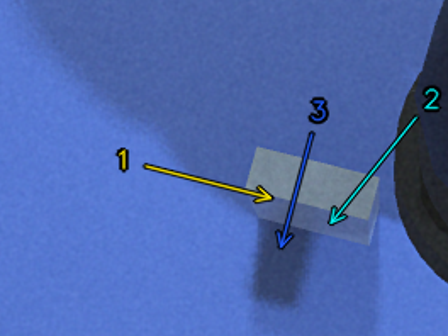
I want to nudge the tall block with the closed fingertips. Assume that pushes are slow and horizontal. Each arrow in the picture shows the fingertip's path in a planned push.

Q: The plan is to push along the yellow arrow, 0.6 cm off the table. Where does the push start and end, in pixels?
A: From [145, 166] to [270, 197]

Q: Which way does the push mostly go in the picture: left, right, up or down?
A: right

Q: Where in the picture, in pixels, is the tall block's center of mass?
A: [315, 198]

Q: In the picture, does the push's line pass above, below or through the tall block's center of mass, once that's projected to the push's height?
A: Through it

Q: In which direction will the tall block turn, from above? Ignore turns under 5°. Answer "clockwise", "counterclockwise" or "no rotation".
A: no rotation
